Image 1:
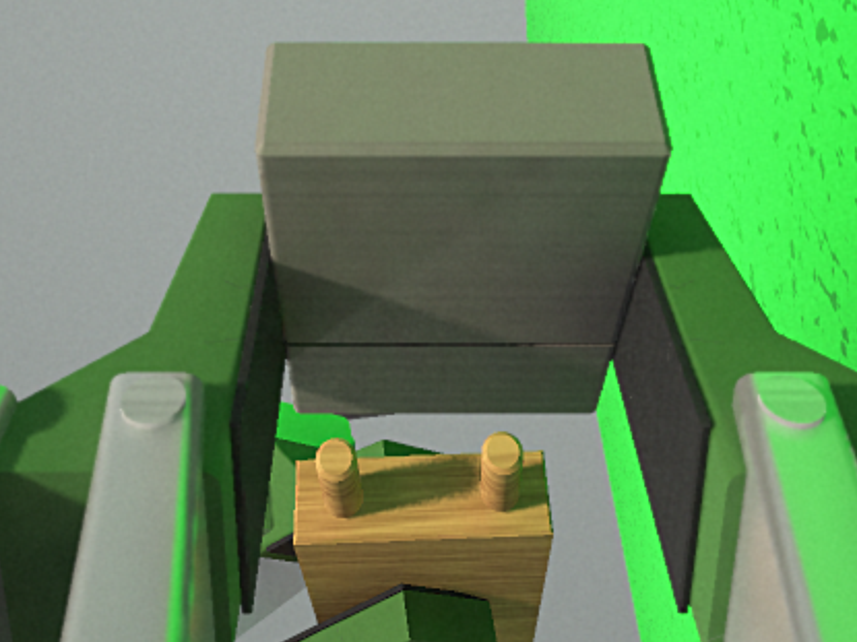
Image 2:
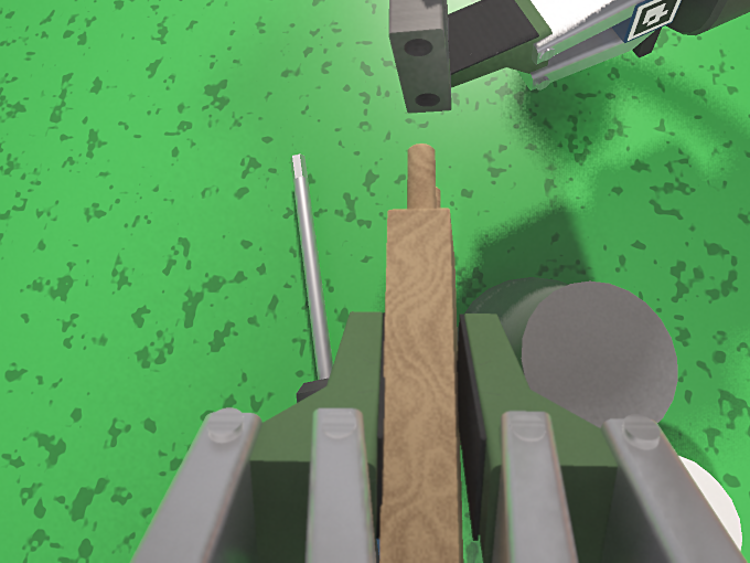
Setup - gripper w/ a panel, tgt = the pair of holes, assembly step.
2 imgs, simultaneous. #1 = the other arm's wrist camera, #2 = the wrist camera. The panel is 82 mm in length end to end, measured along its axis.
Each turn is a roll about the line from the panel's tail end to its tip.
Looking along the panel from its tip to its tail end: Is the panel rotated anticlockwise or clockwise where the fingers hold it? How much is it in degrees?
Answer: 7° clockwise

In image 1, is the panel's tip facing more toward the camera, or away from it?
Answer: Toward

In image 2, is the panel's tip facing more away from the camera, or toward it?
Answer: Away
